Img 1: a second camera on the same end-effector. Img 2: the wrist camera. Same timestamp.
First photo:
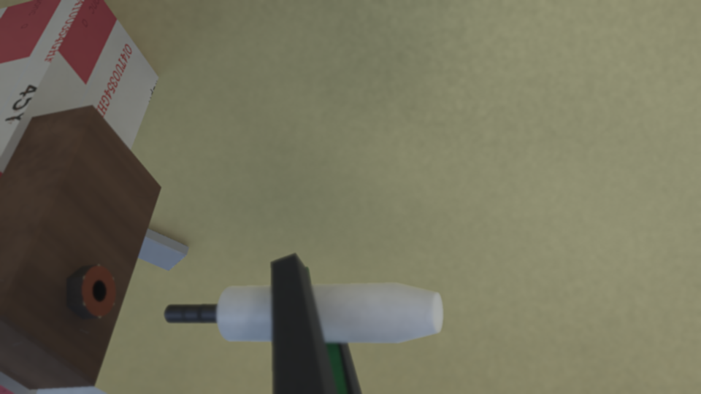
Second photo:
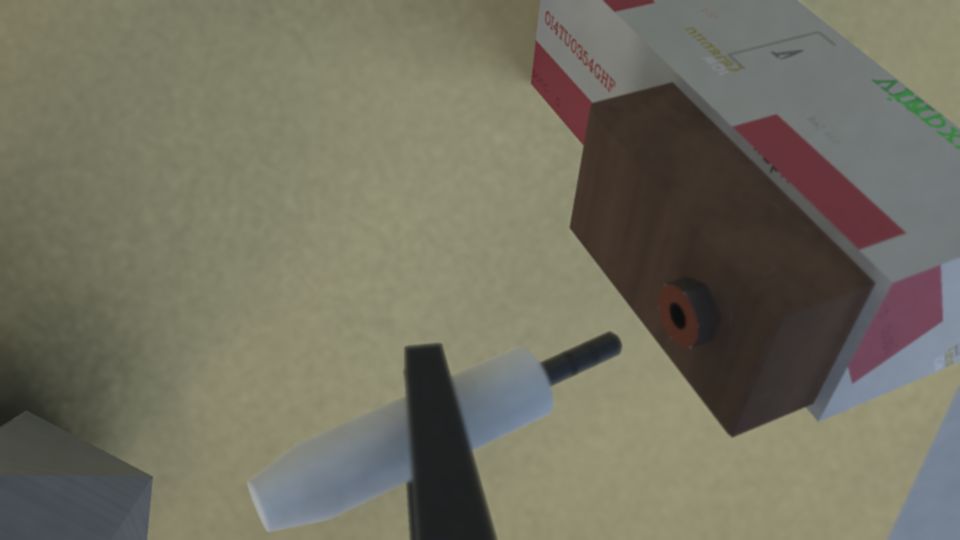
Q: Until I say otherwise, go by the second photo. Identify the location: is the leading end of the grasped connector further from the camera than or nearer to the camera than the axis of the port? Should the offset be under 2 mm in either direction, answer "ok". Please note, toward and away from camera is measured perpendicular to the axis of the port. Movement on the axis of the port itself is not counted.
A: nearer
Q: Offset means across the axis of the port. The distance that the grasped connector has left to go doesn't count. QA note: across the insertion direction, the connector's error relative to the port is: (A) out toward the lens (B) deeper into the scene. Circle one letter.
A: A
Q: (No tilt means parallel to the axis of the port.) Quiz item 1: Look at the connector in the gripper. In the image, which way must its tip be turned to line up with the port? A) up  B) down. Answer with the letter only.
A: B
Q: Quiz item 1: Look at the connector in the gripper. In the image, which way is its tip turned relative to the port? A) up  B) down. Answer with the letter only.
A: A
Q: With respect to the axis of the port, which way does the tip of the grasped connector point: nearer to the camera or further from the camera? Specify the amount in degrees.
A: further, 2°
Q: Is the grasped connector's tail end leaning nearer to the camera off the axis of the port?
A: yes
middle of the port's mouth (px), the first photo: (99, 290)
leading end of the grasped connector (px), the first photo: (167, 313)
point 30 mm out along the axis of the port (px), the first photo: (236, 276)
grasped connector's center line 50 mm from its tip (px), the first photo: (421, 312)
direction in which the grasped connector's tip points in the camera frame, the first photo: [-0.93, 0.06, 0.37]
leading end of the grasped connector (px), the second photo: (616, 341)
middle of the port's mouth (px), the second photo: (677, 315)
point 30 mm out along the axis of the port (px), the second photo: (499, 379)
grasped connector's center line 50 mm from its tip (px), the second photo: (279, 496)
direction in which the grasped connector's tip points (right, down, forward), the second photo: [0.86, -0.34, 0.38]
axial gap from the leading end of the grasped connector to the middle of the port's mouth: 1.39 cm
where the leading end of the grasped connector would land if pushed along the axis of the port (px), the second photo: (698, 312)
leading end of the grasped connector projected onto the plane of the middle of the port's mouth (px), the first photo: (107, 318)
